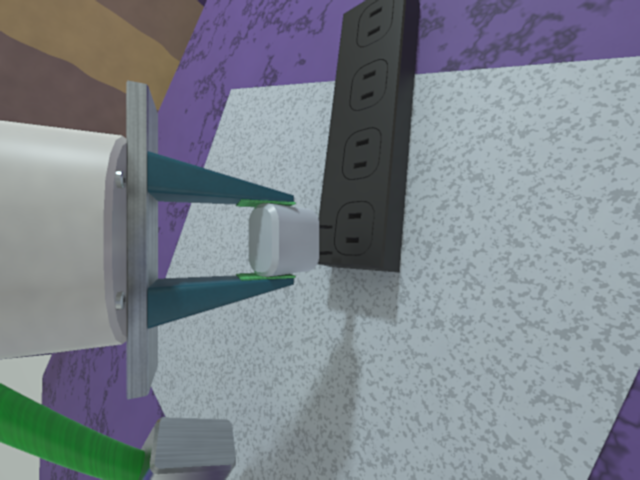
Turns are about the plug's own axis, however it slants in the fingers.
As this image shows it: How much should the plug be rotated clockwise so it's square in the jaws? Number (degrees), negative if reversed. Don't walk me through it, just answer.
0.0
